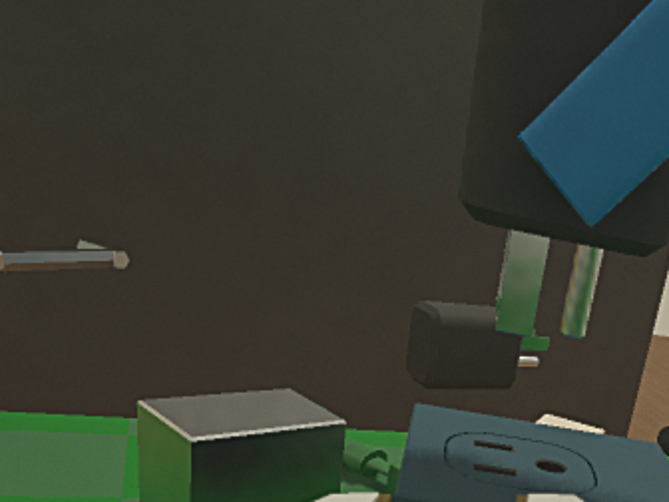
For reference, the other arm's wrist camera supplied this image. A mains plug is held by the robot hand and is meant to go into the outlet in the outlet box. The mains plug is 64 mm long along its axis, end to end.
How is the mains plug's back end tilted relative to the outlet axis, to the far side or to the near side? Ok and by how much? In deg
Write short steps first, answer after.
Tip at (540, 329)
50 mm back along its center line: (601, 10)
If it were straight, that would be at (600, 12)
The difference has a component of 3.0 px to the near side
At about 1.05 px/mm, that's 3.0 / 1.05 = 2.9 mm
Its back end leans asin(2.9 / 50) = 3° that way, so its tip points to the far side
Final answer: near side, 3°
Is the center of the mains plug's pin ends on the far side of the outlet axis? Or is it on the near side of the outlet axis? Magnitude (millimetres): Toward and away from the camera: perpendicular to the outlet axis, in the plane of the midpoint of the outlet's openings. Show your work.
Tip at (540, 329), outlet at (521, 461)
Gap along the axis ≈ 24.9 mm
Pushed straight in, it lands at (516, 455)
Its miss has a component of 5.2 px to the far side
Scale that way ≈ 1.81 px/mm
Offset = 5.2 / 1.81 = 2.9 mm
Final answer: far side, 2.9 mm
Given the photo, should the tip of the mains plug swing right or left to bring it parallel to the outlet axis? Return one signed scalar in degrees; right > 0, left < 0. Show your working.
Tip at (540, 329)
50 mm back along its center line: (601, 10)
If it were straight, that would be at (600, 12)
The difference has a component of 1.4 px right
At about 6.5 px/mm, that's 1.4 / 6.5 = 0.2 mm
Its back end leans asin(0.2 / 50) = 0° that way
Final answer: 0
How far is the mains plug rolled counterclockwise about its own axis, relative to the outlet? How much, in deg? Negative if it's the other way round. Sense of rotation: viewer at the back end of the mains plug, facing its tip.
-1
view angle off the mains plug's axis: 75°
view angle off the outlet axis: 69°
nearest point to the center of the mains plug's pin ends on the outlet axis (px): (545, 333)
